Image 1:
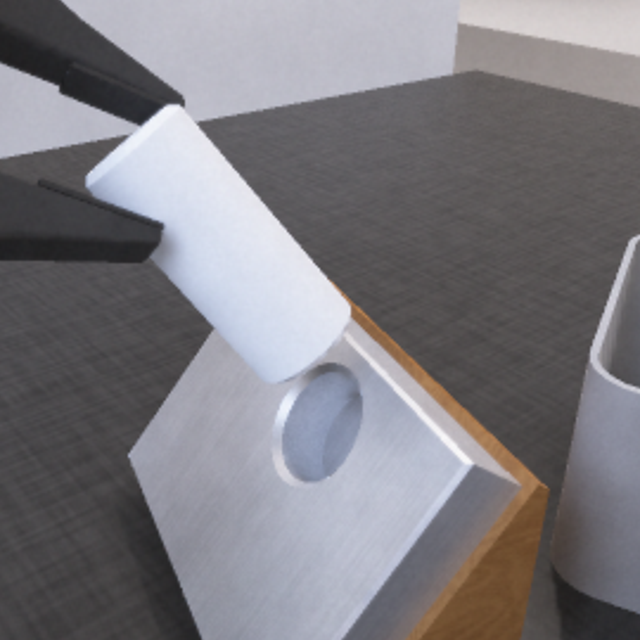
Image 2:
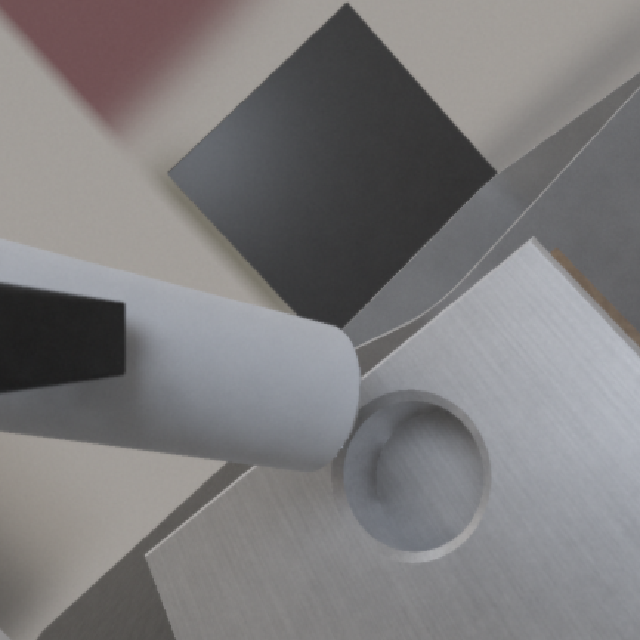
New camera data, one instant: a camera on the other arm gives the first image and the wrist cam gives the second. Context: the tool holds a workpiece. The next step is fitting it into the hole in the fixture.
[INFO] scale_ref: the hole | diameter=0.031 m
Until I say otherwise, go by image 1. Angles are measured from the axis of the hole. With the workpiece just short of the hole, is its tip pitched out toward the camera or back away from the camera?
Out toward the camera
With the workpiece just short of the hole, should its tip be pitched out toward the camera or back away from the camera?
Back away from the camera
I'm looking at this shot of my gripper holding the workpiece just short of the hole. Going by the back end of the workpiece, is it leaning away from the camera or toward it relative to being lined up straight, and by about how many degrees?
Away from the camera, 15°
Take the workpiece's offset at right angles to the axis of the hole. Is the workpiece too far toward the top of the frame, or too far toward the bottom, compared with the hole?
Too far toward the top
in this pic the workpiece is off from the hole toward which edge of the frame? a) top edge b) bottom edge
a
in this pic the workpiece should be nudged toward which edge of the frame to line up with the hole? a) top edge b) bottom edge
b
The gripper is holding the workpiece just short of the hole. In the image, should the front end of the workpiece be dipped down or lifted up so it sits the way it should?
up
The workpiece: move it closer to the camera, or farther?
Farther
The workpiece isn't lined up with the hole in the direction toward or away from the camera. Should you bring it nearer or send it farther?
Farther
